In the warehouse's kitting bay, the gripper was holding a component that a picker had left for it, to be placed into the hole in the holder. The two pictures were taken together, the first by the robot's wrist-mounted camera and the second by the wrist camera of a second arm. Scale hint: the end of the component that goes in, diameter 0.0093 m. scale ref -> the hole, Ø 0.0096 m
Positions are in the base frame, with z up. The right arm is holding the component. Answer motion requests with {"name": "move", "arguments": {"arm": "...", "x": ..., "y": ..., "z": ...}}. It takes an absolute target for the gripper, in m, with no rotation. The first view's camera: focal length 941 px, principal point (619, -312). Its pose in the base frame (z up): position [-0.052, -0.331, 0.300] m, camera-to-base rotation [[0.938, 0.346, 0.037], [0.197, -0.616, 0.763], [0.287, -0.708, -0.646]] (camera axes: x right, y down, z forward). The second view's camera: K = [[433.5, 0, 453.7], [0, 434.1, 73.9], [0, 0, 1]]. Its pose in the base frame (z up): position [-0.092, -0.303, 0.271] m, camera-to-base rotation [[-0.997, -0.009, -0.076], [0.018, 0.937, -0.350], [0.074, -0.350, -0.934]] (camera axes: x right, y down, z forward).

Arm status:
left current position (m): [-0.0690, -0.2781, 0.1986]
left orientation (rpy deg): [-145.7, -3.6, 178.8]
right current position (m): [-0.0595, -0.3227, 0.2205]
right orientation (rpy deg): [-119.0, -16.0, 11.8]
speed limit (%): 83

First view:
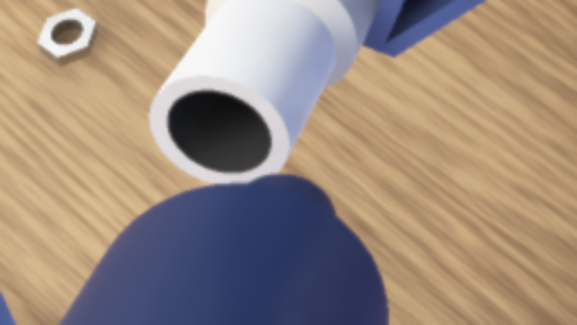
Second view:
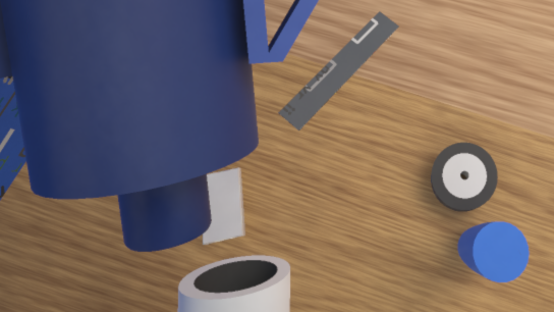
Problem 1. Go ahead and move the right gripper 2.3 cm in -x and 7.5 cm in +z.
{"name": "move", "arguments": {"arm": "right", "x": -0.0825, "y": -0.3227, "z": 0.2955}}
